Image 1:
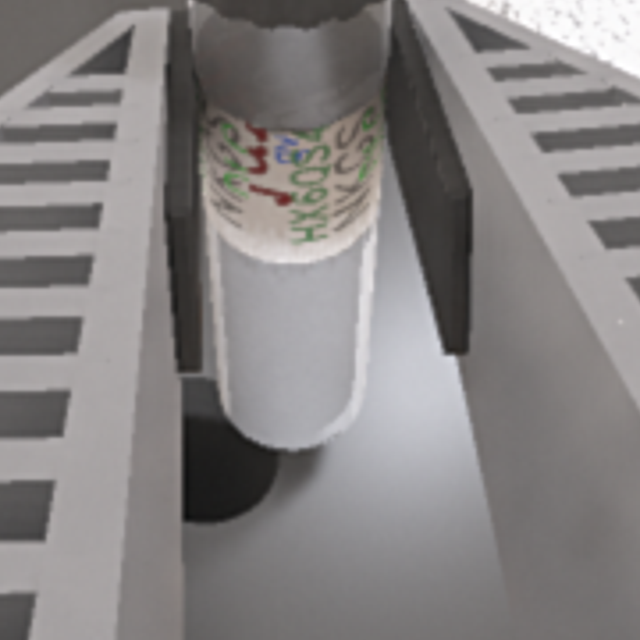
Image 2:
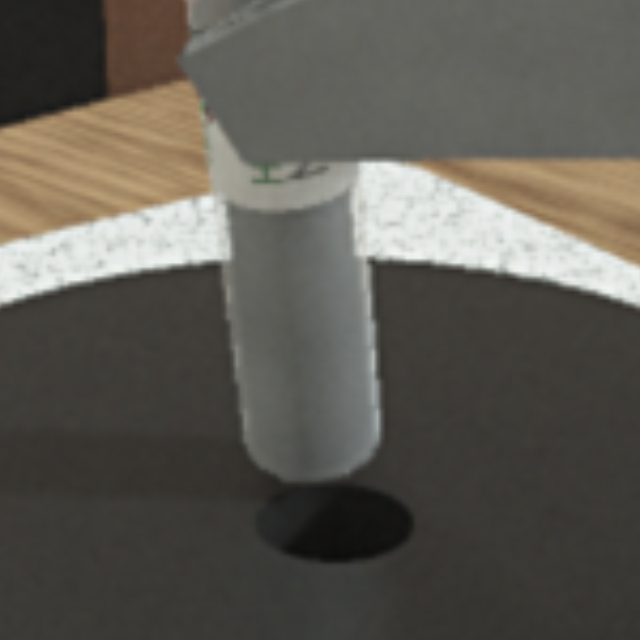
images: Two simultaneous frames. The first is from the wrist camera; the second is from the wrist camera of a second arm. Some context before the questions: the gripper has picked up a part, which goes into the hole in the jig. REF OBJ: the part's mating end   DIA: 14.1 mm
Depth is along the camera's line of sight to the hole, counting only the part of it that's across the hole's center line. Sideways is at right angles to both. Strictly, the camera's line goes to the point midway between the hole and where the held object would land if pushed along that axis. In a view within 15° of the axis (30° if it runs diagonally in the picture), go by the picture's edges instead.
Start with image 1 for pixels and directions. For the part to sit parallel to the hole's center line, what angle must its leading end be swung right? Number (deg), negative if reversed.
-13
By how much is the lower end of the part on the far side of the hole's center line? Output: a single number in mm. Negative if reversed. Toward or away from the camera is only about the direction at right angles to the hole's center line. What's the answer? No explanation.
8
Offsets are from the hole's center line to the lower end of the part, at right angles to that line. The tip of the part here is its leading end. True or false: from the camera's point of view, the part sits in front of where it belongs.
False
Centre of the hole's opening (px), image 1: (197, 448)
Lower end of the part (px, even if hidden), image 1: (292, 389)
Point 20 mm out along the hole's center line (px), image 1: (242, 349)
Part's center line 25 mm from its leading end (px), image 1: (291, 250)
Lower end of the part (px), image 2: (313, 442)
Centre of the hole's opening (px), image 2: (334, 521)
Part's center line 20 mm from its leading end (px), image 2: (297, 288)
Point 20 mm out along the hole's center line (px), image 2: (336, 341)
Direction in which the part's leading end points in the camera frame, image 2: [0.07, 0.67, 0.74]
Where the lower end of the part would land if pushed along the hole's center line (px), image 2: (313, 475)
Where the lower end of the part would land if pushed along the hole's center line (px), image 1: (282, 407)
